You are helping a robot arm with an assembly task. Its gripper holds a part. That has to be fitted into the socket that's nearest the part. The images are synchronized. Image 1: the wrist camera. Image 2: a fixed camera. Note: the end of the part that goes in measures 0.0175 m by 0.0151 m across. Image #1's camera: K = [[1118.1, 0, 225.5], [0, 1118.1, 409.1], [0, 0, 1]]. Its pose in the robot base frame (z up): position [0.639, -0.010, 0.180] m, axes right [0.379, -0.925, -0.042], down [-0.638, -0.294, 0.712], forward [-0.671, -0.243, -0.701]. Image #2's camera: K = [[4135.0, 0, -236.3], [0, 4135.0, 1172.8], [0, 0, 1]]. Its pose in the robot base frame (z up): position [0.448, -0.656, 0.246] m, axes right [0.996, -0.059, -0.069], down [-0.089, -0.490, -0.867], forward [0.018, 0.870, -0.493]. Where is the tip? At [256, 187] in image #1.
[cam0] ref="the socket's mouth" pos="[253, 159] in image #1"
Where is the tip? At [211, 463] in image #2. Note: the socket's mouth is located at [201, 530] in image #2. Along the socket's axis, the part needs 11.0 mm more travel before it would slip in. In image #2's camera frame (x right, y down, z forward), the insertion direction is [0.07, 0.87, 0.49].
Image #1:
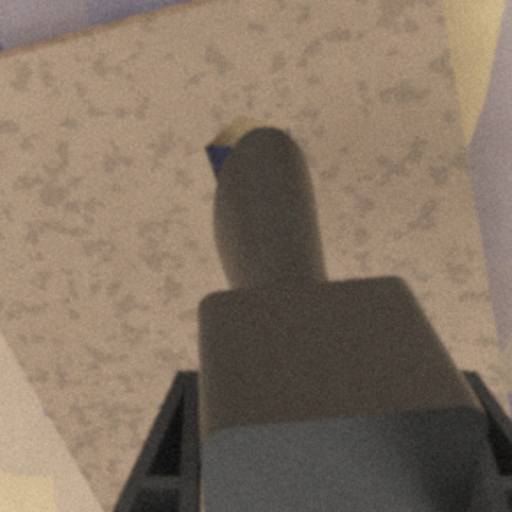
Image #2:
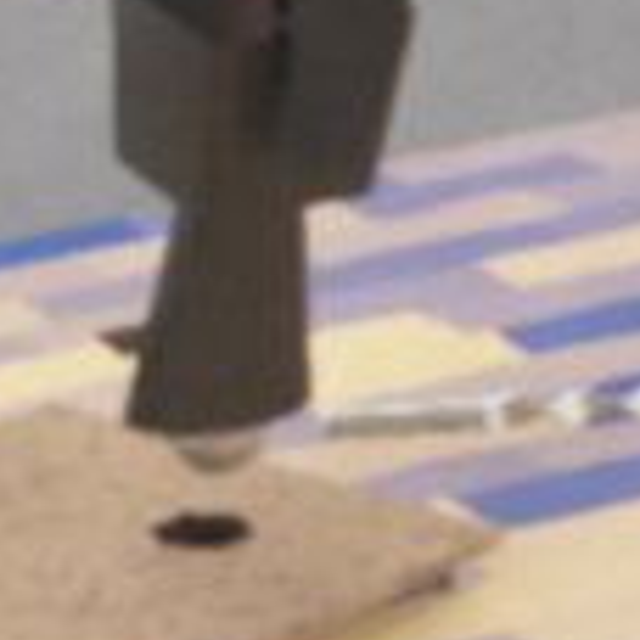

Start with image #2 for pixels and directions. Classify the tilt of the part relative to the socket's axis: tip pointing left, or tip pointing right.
Left
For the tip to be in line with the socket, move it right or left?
Left
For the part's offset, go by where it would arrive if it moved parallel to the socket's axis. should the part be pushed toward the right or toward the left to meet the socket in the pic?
toward the left
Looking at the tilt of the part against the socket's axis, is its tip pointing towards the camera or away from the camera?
Away
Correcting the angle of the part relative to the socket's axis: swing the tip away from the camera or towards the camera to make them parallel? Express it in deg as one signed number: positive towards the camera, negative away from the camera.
6.6
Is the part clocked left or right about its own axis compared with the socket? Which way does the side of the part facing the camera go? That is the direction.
Left
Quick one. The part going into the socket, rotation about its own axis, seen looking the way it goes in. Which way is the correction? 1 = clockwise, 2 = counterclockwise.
2
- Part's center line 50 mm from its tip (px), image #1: [305, 383]
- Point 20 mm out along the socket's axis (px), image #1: [250, 226]
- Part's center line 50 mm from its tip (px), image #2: [245, 156]
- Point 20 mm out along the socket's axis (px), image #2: [199, 408]
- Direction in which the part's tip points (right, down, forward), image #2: [-0.03, 0.80, 0.60]
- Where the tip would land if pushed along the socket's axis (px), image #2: [212, 530]
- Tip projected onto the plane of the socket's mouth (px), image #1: [257, 151]
